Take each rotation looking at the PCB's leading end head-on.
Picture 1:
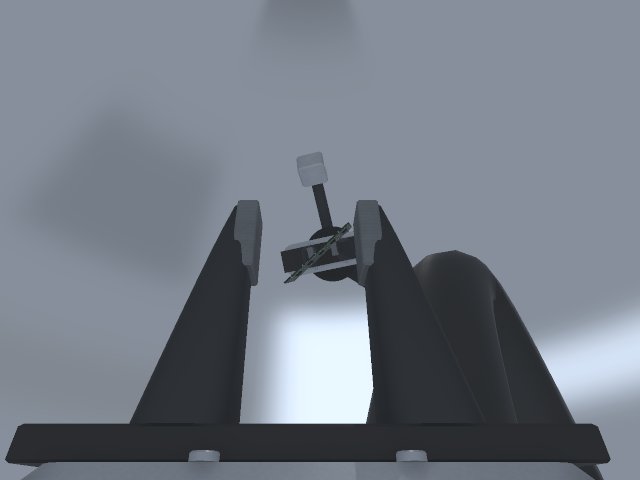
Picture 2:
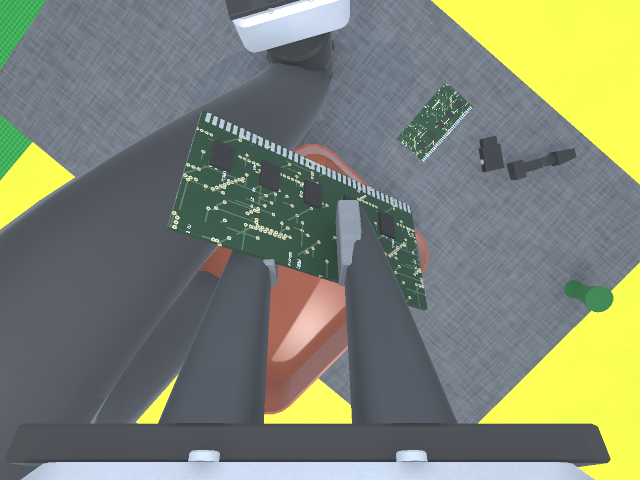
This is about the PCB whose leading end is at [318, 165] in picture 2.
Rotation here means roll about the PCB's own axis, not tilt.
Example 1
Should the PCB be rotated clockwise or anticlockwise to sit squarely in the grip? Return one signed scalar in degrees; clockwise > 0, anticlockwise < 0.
31
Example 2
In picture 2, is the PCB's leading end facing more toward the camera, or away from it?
away
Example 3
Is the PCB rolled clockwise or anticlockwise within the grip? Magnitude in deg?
anticlockwise, 31°
